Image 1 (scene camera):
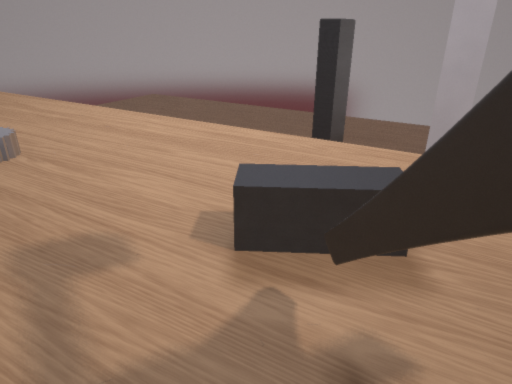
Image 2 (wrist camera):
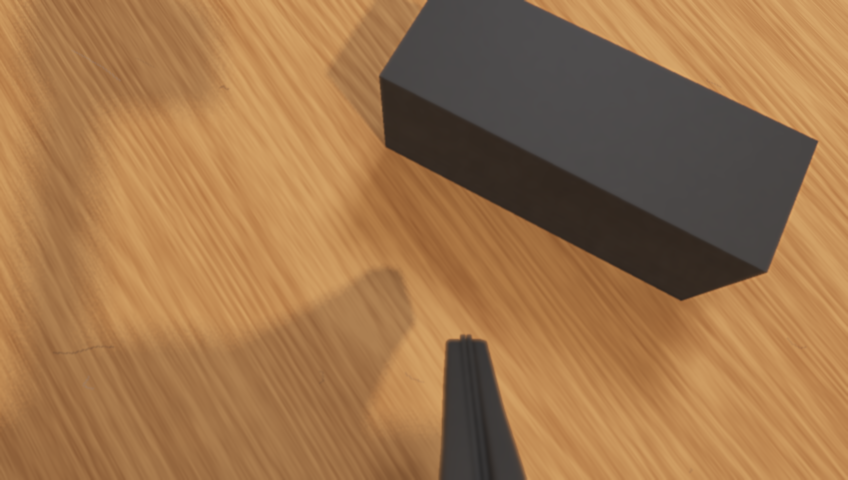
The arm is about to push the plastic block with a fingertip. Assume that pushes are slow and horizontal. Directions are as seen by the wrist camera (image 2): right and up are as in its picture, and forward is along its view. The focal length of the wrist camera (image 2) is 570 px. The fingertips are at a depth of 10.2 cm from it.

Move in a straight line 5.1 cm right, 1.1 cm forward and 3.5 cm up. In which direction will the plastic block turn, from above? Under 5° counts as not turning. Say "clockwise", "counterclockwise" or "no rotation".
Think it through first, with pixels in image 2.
The push goes from (463, 358) to (717, 168).
In image 2, it goes mostly right.
The center of mass is at (573, 144). Projected to the push's height, it's at (589, 120).
The push's line passes below the center of mass.
Pushing right, below the center of mass, turns it counterclockwise.
Answer: counterclockwise
